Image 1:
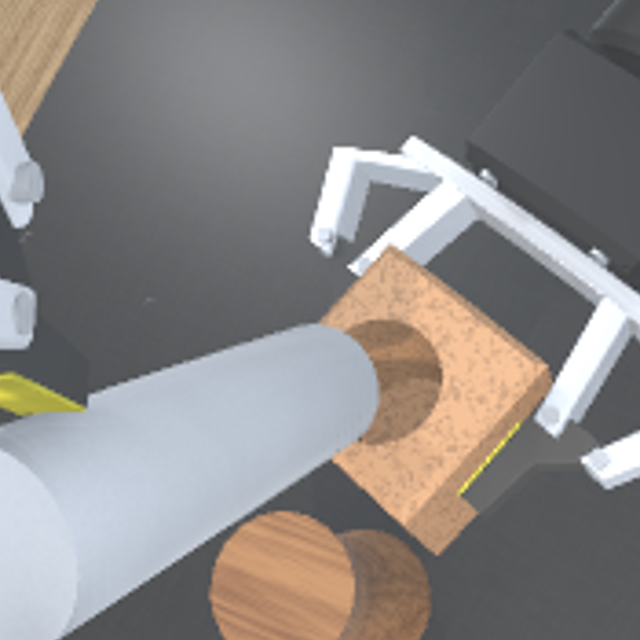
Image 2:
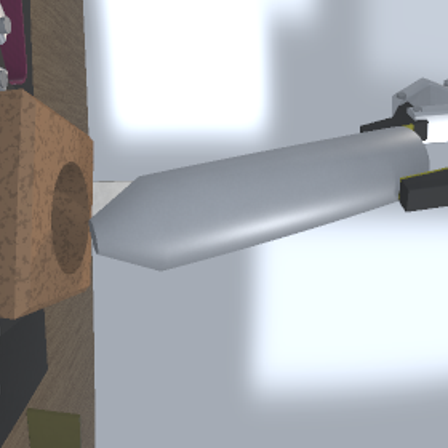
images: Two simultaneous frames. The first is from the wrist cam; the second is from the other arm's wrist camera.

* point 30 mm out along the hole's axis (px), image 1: (341, 333)
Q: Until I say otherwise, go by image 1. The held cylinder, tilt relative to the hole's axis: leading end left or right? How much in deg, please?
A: 7 degrees right
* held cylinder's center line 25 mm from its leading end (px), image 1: (302, 395)
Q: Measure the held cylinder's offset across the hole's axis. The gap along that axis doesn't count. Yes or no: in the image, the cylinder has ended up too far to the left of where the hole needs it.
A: Yes
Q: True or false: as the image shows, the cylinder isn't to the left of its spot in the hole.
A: False
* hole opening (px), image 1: (377, 380)
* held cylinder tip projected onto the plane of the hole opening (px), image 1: (349, 382)
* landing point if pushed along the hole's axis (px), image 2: (77, 236)
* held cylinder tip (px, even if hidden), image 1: (344, 375)
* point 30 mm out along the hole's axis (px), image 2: (185, 220)
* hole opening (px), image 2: (72, 218)
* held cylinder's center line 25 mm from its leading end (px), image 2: (177, 217)
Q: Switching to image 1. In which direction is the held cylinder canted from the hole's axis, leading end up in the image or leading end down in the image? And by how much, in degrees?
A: 27 degrees up
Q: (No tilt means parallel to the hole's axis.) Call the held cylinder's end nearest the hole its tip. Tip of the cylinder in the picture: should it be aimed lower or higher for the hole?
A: lower
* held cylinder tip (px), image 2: (93, 236)
